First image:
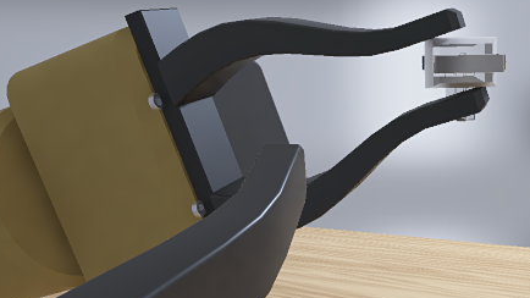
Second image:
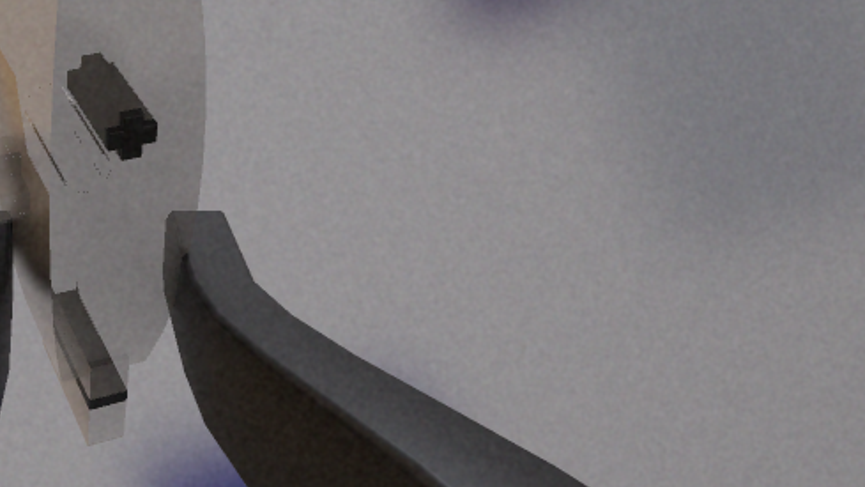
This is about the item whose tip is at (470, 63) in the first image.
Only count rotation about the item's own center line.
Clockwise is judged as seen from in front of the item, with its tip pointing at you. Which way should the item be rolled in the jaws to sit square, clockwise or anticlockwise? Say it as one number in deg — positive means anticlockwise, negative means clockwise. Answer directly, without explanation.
18

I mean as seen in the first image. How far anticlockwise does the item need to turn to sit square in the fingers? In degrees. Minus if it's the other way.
18
